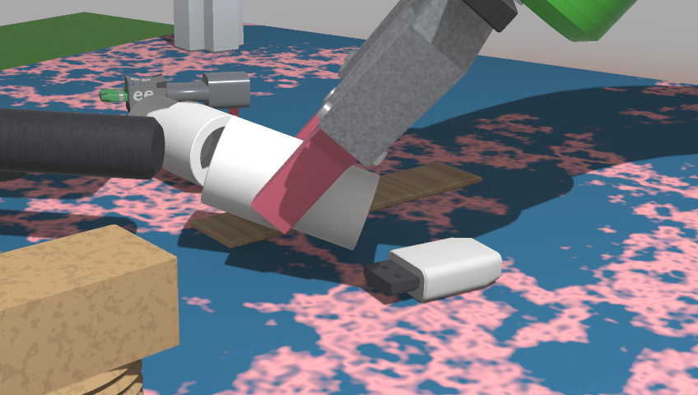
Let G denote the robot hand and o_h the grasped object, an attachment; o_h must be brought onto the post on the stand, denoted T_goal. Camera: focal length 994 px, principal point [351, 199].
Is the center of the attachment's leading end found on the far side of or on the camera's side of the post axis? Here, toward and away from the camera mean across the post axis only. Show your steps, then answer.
Leading end at [217, 159], post at [158, 148]
Gap along the axis ≈ 15.0 mm
Pushed straight on, it lands at [166, 156]
Its miss has a component of 8.3 px away from the camera
Scale that way ≈ 0.98 px/mm
Offset = 8.3 / 0.98 = 8.5 mm
Answer: far side
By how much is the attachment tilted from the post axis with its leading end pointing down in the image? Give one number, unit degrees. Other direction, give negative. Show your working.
Leading end at [217, 159]
30 mm back along its center line: [316, 194]
If it were straight, that would be at [321, 165]
The difference has a component of 29.7 px down in the image
At about 3.51 px/mm, that's 29.7 / 3.51 = 8.5 mm
Its rear end leans asin(8.5 / 30) = 16° that way, so its leading end points up in the image
Answer: -16
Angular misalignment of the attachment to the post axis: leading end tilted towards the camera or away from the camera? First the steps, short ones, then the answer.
If it were straight, the attachment would be seen about 77° from end-on
It's seen about 83° from end-on
Its rear end leans 83 - 77 = 6° away from the camera, so its leading end points towards the camera
Answer: towards
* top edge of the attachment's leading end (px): [233, 115]
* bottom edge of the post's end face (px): [156, 173]
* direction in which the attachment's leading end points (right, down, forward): [-0.94, -0.34, -0.02]
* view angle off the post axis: 74°
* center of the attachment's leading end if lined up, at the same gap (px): [211, 152]
